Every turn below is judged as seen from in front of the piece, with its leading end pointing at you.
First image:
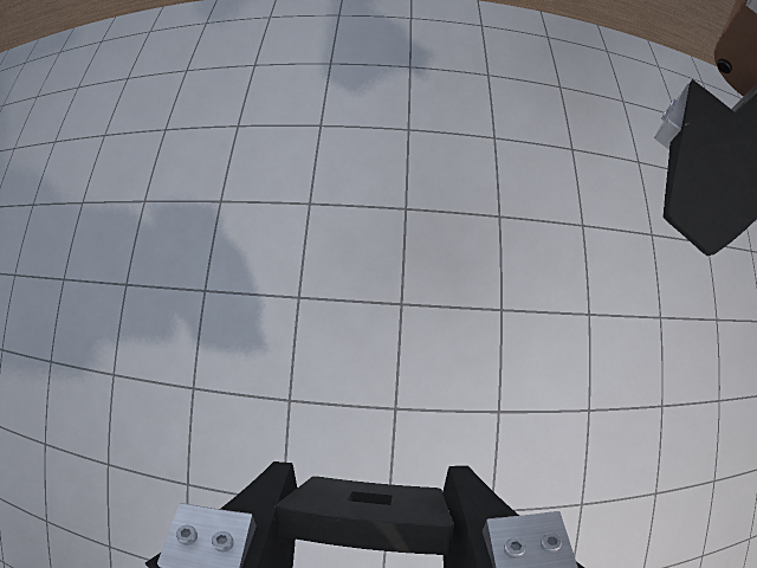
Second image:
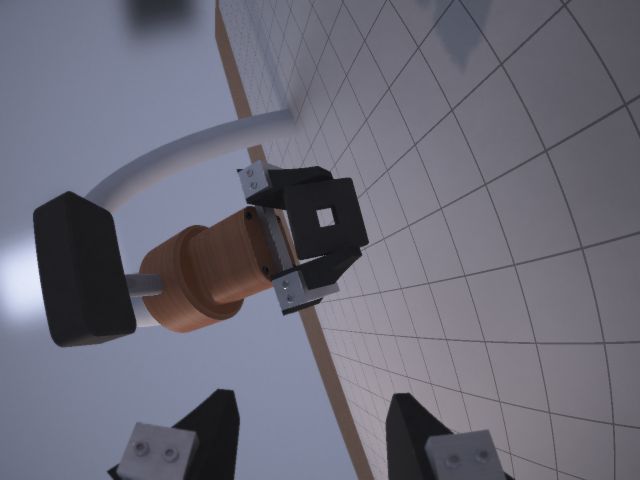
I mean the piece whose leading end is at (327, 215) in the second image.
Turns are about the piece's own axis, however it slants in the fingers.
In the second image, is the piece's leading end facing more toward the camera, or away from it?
toward
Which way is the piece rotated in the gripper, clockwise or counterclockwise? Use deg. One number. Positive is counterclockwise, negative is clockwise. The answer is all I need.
-5
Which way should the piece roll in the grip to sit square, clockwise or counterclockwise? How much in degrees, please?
counterclockwise, 5°
